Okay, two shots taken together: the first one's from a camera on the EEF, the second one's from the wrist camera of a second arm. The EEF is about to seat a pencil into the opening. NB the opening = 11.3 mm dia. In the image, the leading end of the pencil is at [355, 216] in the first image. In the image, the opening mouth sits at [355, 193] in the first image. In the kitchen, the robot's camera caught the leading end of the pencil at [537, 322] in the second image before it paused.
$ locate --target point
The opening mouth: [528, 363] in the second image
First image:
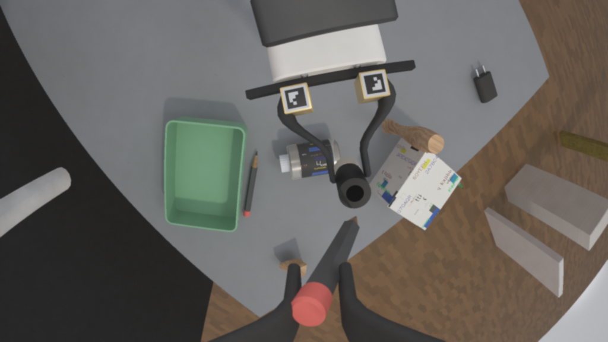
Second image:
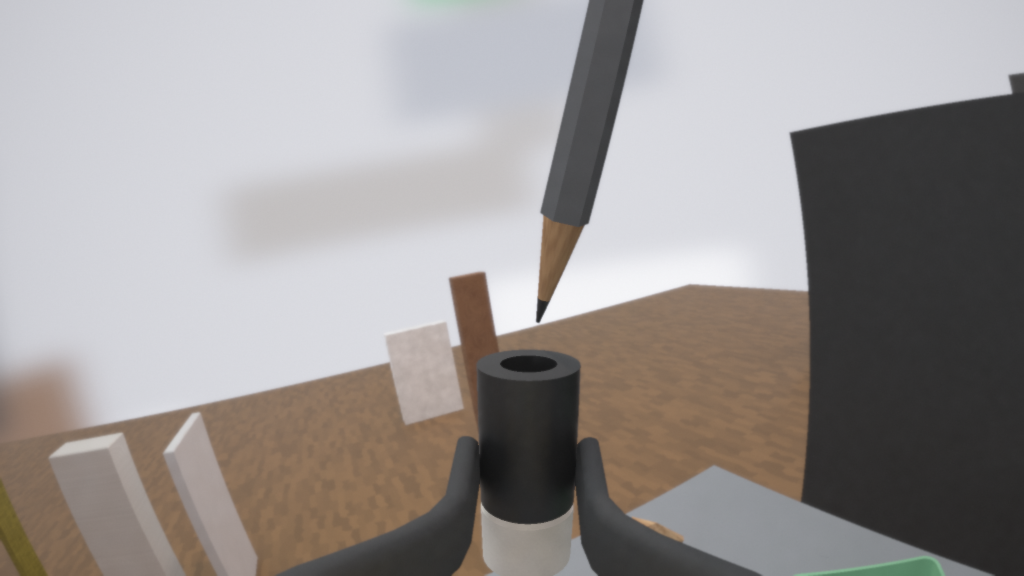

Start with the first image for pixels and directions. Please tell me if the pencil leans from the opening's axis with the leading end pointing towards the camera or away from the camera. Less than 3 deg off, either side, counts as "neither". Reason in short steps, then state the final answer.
Leading end at [355, 216]
50 mm back along its center line: [342, 245]
If it were straight, that would be at [369, 266]
The difference has a component of 24.6 px towards the camera
At about 1.74 px/mm, that's 24.6 / 1.74 = 14.1 mm
Its back end leans asin(14.1 / 50) = 16° that way, so its leading end points away from the camera
Final answer: Away

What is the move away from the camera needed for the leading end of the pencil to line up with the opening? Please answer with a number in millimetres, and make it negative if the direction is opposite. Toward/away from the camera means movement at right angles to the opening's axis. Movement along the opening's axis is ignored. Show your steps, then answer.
The first image: leading end at [355, 216], opening at [355, 193]
The second image: leading end at [537, 322], opening at [528, 363]
Let g be the gap along the axis, d the offset away from the first image's camera, and s the offset to the right in the first image
s ≈ -3.8 mm
In the first image it looks 13.8 mm out along the axis: 0.41 g + 0.91 d + 0.02 s = 13.8
In the second image it looks 9.1 mm out along the axis: 0.95 g + 0.3 d - 0.04 s = 9.1
Solving: g = 5.4 mm, d = 12.8 mm
Final answer: -12.8

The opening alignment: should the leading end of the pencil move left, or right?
Right

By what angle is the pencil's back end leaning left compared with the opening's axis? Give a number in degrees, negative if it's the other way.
10
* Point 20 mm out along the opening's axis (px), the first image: [359, 207]
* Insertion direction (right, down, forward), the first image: [0.04, -0.31, 0.95]
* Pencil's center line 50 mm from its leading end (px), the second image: [594, 93]
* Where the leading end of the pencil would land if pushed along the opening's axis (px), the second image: [537, 345]
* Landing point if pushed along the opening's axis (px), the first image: [354, 212]
